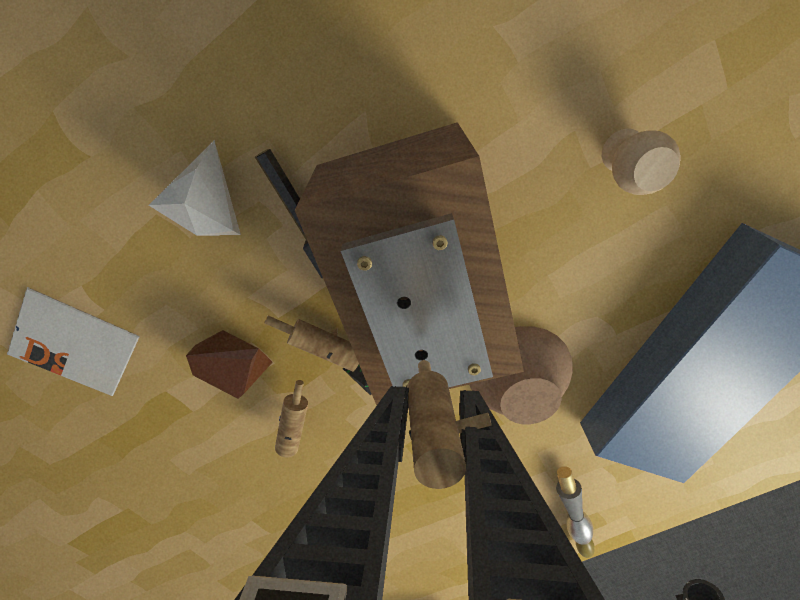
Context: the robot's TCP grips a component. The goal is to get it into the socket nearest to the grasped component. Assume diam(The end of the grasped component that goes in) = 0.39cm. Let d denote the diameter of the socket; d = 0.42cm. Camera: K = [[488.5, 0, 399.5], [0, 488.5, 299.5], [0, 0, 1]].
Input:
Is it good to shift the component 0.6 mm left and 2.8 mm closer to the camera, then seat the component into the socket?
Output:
Not yet. That move goes the wrong way. Swing the component's tail end 6° farther from the camera, pivoting on its leading end. Move the component 0.6 mm left and 2.8 mm farther from the camera. Then guide it straight in.

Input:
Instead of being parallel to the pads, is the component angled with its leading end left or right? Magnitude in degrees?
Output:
left, 7°
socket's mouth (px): [421, 355]
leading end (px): [424, 365]
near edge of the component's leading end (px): [423, 359]
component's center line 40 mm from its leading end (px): [437, 454]
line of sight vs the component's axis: 32°
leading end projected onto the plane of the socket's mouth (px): [422, 348]
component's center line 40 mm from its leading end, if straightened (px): [434, 467]
